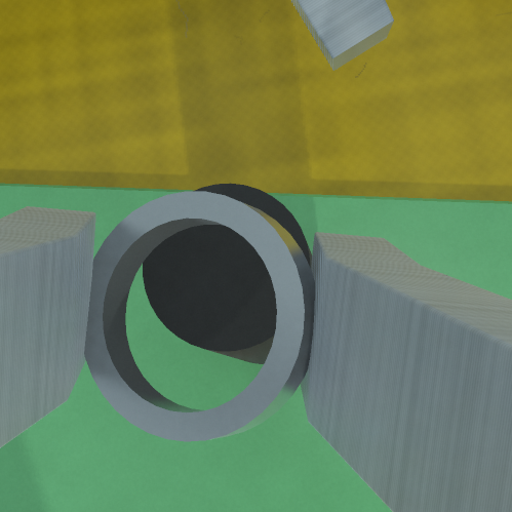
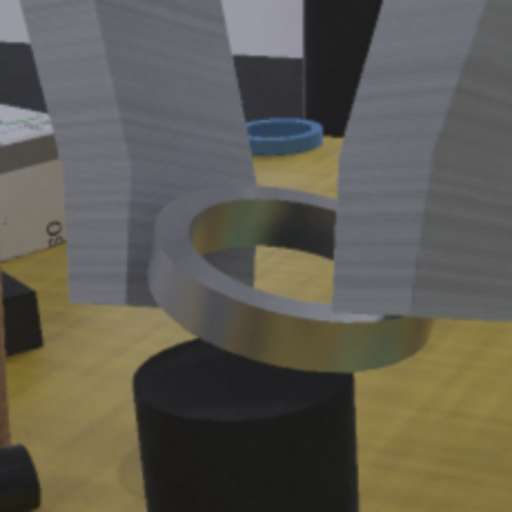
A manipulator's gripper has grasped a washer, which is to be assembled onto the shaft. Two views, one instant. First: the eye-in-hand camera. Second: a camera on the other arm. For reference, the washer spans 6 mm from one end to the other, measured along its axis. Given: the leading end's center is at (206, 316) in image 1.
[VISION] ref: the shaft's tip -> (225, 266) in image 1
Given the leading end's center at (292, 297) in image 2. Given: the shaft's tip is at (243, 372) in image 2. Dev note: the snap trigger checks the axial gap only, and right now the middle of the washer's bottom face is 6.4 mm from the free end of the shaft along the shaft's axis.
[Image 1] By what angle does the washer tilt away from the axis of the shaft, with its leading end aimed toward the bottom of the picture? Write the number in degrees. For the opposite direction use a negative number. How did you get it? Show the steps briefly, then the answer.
Leading end at (206, 316)
10 mm back along its center line: (173, 312)
If it were straight, that would be at (192, 309)
The difference has a component of 2.7 px toward the bottom of the picture
At about 7.96 px/mm, that's 2.7 / 7.96 = 0.3 mm
Its back end leans asin(0.3 / 10) = 2° that way, so its leading end points toward the top of the picture
So: -2
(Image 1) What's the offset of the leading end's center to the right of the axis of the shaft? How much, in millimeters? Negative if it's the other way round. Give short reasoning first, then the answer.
Leading end at (206, 316), shaft at (225, 266)
Gap along the axis ≈ 6.4 mm
Pushed straight on, it lands at (213, 319)
Its miss has a component of 11.2 px left
Scale that way ≈ 6.91 px/mm
Offset = 11.2 / 6.91 = 1.6 mm
So: -1.6
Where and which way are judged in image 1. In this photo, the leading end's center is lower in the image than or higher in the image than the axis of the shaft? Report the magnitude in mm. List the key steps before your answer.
Leading end at (206, 316), shaft at (225, 266)
Gap along the axis ≈ 6.4 mm
Pushed straight on, it lands at (213, 319)
Its miss has a component of 53.6 px toward the bottom of the picture
Scale that way ≈ 6.97 px/mm
Offset = 53.6 / 6.97 = 7.7 mm
So: Lower, 7.7 mm
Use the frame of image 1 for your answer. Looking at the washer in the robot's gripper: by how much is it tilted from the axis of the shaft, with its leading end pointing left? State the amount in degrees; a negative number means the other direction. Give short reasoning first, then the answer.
Leading end at (206, 316)
10 mm back along its center line: (173, 312)
If it were straight, that would be at (192, 309)
The difference has a component of 20.4 px left
At about 7.81 px/mm, that's 20.4 / 7.81 = 2.6 mm
Its back end leans asin(2.6 / 10) = 15° that way, so its leading end points right
So: -15
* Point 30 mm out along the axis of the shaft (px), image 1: (185, 229)
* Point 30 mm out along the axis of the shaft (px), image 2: (222, 100)
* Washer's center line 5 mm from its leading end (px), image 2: (300, 258)
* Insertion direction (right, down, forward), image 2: [0.02, 0.91, 0.41]
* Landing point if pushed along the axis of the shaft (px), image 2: (295, 350)
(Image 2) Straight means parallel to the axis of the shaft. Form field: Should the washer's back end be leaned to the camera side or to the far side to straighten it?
The back end should be leaned 8° to the far side.
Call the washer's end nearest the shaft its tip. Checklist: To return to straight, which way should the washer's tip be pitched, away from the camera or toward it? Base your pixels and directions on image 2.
The tip should be pitched 8° toward the camera.
